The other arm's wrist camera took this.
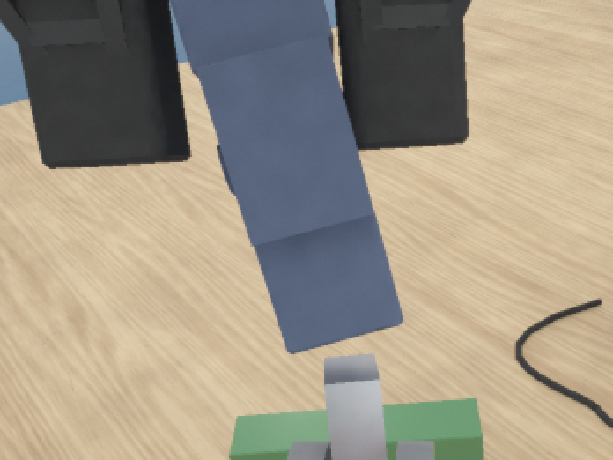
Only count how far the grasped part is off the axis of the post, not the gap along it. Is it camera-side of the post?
No.

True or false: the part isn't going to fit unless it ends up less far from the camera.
True

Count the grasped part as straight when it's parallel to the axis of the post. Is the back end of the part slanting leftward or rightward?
It slants leftward.

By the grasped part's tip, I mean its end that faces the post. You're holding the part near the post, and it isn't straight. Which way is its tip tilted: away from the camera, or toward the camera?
toward

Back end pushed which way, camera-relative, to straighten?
Toward the camera.
